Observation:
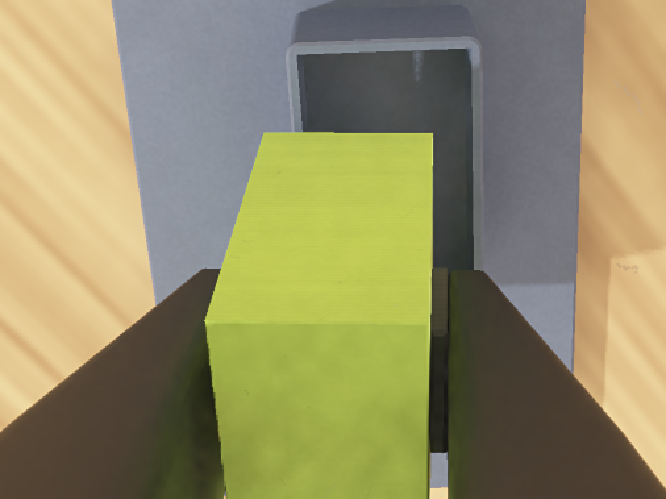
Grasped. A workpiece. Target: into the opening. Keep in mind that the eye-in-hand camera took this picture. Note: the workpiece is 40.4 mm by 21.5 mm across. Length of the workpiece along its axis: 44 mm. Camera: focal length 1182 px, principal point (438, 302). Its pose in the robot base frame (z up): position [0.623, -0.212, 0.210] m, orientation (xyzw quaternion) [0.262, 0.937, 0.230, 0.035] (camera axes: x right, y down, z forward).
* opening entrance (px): (390, 201)
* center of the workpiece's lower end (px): (353, 268)
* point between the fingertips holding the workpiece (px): (345, 326)
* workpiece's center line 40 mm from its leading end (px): (329, 457)
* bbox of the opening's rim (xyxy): [296, 48, 474, 339]
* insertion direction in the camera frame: [-0.06, -0.45, 0.89]
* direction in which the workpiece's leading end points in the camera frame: [0.00, -0.53, 0.85]
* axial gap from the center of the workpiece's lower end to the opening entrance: 2.7 mm
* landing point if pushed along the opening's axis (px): (353, 260)
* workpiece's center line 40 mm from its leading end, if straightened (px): (350, 427)
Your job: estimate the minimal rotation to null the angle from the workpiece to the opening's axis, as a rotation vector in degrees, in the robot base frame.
[3, -6, 0]
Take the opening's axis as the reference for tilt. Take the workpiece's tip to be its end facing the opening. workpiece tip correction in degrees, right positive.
-3
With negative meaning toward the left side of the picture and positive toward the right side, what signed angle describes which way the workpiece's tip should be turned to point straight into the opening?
-3°
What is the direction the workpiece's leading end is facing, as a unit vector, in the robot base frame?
[-0.10, -0.05, -0.99]
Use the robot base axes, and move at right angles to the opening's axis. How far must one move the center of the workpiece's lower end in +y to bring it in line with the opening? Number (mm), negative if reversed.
-4.7
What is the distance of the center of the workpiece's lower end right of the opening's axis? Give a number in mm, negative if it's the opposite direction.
-5.2
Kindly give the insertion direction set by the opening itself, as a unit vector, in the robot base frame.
[0.00, 0.00, -1.00]
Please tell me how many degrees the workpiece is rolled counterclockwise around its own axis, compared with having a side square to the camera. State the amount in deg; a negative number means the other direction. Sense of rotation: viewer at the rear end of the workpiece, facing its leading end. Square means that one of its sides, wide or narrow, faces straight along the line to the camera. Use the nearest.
8
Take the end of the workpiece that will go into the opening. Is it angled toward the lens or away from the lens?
Toward the lens
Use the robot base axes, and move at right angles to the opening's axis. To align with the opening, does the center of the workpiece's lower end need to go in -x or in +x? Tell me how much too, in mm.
-x, 8.9 mm
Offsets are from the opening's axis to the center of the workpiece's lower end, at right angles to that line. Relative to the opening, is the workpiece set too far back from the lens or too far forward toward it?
Too far back from the lens, 8.6 mm.
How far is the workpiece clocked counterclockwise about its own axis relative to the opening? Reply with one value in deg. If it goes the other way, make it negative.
-1
